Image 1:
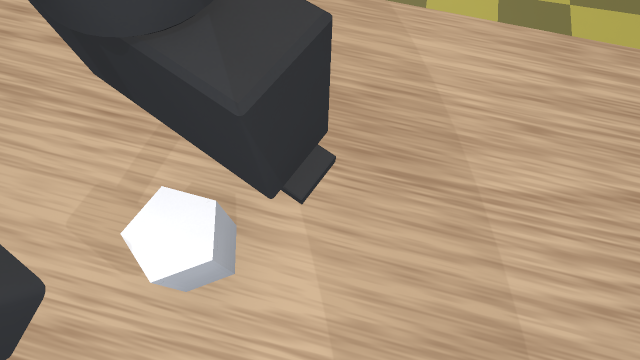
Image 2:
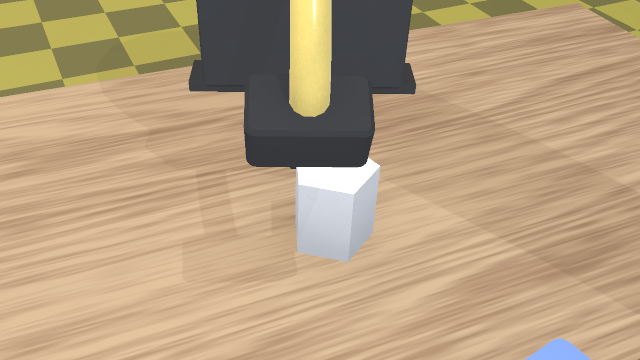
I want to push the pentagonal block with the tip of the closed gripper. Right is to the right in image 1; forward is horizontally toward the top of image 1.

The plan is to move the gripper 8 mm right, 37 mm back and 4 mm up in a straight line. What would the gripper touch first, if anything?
The pentagonal block
